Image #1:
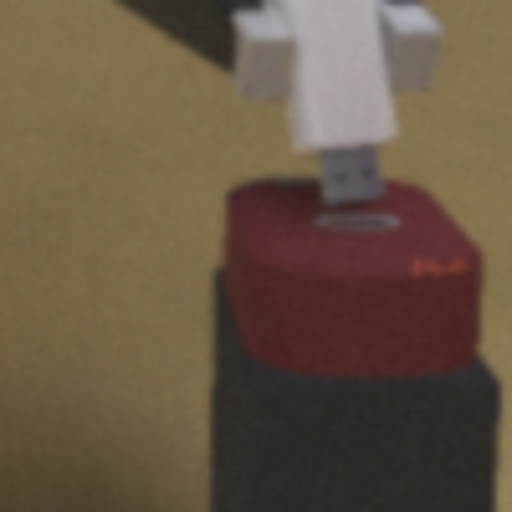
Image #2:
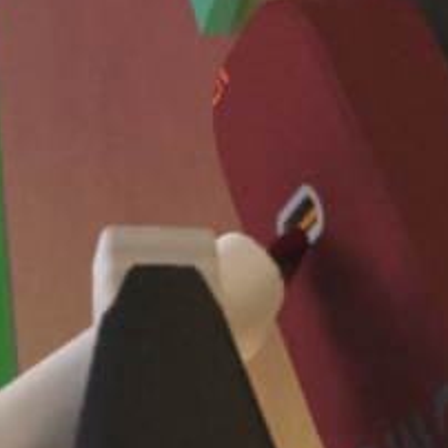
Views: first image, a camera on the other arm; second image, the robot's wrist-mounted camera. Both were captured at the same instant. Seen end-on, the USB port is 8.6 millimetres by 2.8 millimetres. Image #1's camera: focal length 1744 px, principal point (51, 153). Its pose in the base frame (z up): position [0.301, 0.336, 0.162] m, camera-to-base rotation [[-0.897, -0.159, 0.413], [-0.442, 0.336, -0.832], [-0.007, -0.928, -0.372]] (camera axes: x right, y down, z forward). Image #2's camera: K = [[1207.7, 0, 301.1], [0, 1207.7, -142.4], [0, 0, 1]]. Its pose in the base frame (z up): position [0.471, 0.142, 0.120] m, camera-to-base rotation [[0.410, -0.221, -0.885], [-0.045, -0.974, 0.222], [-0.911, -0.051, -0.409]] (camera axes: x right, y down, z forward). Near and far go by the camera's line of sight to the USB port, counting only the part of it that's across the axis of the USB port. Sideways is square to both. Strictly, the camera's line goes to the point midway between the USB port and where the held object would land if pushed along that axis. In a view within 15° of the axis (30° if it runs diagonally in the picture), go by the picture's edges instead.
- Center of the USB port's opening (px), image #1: (357, 222)
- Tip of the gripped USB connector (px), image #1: (354, 201)
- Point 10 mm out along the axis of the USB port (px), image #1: (359, 147)
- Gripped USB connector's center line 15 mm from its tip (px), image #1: (336, 89)
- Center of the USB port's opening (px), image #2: (299, 222)
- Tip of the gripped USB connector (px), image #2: (292, 254)
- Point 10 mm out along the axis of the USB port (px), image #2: (208, 246)
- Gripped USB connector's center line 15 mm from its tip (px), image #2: (182, 337)
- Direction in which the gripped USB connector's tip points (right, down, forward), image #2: [0.64, -0.25, 0.73]
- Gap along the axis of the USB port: 2.0 mm
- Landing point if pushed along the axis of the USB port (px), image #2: (310, 249)
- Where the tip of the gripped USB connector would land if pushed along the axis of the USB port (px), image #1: (354, 216)

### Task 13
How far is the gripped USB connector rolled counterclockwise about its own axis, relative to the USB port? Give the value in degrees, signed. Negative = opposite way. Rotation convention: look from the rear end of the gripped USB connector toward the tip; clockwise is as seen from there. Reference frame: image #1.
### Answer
13

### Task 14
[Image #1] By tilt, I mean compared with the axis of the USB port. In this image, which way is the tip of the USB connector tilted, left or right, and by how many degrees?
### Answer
Right, 11 degrees

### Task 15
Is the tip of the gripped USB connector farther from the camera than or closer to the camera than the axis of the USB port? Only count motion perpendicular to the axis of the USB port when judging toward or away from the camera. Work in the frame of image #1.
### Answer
Farther

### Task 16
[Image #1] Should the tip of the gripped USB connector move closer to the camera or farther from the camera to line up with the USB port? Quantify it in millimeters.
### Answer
2.8 mm closer

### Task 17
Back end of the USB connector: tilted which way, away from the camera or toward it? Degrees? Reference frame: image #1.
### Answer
Away from the camera, 18°

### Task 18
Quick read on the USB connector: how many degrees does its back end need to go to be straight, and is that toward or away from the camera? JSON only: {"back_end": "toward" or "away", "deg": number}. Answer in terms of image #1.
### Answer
{"back_end": "toward", "deg": 18}

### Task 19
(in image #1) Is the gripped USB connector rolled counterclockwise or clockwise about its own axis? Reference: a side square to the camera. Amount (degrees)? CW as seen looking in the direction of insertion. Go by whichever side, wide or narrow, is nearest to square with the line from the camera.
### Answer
Can't tell exactly from this view: probably between 15° counterclockwise and 52° counterclockwise. I'd look again from closer, or from another side.

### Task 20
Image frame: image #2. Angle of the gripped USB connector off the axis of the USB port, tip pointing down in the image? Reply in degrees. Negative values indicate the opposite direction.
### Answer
-16

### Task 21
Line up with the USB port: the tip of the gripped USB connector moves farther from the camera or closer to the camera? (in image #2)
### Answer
Farther

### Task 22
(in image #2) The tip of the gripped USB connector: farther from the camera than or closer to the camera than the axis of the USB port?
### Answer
Closer
